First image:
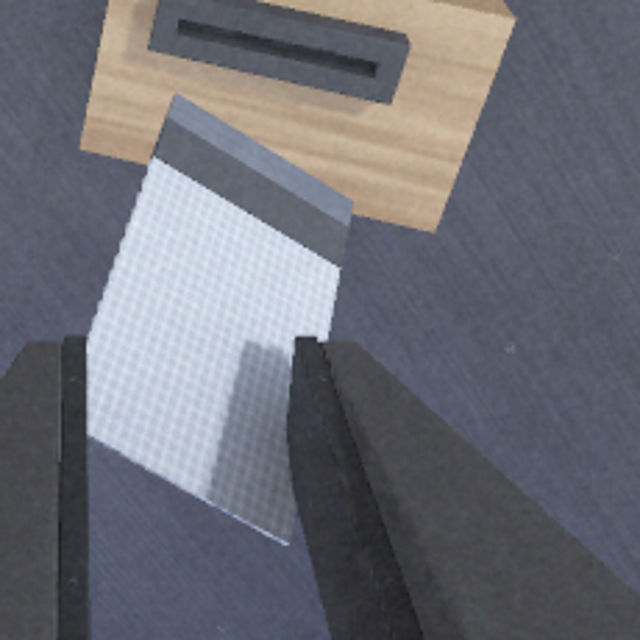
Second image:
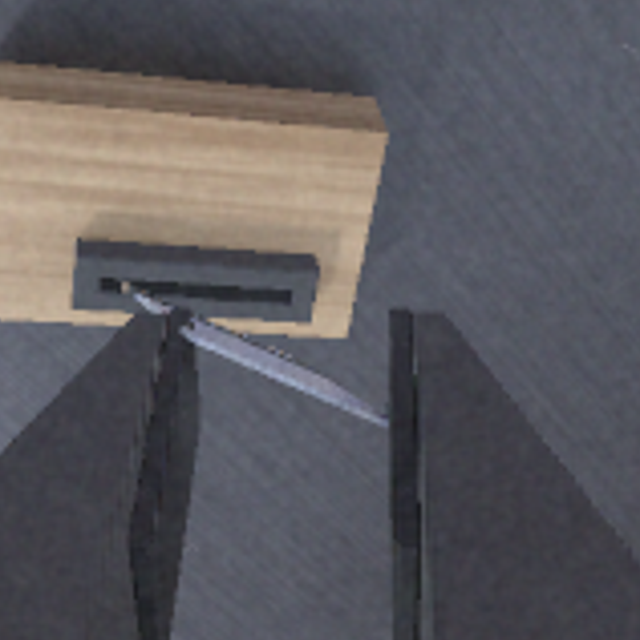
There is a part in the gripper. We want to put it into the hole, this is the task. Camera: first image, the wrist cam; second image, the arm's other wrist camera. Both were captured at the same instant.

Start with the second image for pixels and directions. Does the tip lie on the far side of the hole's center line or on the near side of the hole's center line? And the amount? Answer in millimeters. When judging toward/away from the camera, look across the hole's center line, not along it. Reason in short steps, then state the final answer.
The second image: tip at (214, 327), hole at (197, 291)
The first image: tip at (264, 149), hole at (276, 49)
Let g be the gap along the axis, d the offset away from the second image's camera, and s the offset to the right in the second image
s ≈ 1.6 mm
In the second image it looks 4.8 mm out along the axis: 0.54 g + 0.84 d - 0.01 s = 4.8
In the first image it looks 12.2 mm out along the axis: 0.37 g - 0.93 d - 0.06 s = 12.2
Solving: g = 18.2 mm, d = -6.0 mm
Final answer: Near side, 6.0 mm
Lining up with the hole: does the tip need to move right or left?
Left
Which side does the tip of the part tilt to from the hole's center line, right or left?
Left
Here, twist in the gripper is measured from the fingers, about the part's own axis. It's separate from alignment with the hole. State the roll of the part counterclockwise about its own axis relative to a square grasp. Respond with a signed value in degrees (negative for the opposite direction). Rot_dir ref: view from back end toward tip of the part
-27
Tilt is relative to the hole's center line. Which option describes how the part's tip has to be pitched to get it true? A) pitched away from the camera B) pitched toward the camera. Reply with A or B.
B
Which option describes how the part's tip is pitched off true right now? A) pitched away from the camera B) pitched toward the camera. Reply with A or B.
A
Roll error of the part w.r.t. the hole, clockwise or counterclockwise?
Clockwise
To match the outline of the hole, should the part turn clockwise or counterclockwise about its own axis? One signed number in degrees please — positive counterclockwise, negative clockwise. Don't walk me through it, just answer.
23
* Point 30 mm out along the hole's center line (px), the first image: (280, 150)
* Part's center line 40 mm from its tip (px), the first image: (181, 461)
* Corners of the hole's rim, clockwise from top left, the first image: (179, 19), (378, 64), (373, 79), (175, 34)
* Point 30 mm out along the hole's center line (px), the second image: (214, 419)
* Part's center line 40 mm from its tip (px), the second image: (301, 385)
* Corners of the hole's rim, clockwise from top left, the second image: (99, 278), (294, 291), (291, 304), (98, 292)
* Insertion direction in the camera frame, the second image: [-0.16, -0.56, 0.81]
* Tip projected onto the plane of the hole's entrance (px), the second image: (203, 254)
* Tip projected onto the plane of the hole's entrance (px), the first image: (263, 89)
